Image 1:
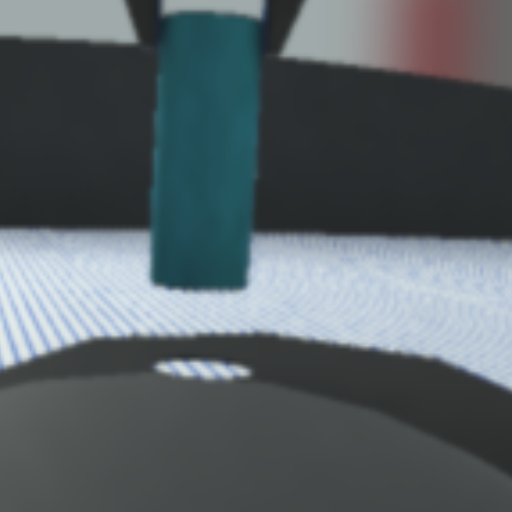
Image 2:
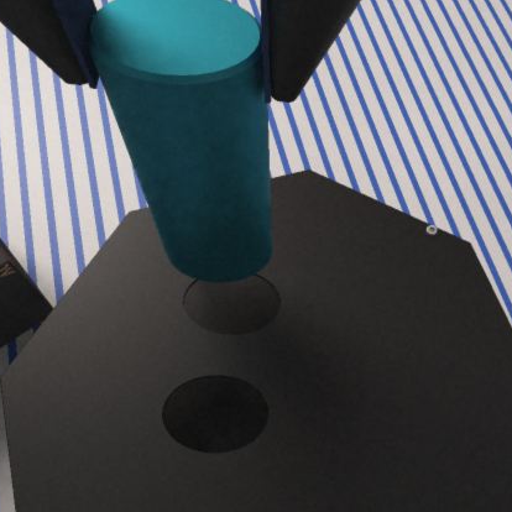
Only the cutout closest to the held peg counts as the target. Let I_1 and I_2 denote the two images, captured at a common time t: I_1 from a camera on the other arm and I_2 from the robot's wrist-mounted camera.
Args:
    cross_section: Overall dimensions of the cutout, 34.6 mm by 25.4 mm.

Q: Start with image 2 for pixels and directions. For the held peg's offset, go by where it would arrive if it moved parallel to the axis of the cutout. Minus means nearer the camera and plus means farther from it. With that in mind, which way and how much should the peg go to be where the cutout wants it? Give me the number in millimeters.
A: -8 mm

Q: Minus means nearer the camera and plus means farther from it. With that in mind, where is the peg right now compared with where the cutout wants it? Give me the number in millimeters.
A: +8 mm

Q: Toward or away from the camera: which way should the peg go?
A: Toward the camera

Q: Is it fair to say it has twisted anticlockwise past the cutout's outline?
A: Yes

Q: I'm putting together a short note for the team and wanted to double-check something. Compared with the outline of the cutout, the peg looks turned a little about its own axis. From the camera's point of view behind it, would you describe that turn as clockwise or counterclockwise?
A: Counterclockwise

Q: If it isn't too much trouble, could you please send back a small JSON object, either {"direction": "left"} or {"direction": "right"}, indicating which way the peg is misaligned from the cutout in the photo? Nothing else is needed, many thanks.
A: {"direction": "left"}

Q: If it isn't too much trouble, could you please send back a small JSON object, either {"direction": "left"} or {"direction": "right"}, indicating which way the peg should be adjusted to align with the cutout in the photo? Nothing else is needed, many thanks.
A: {"direction": "right"}

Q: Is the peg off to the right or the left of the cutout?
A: It's off to the left.
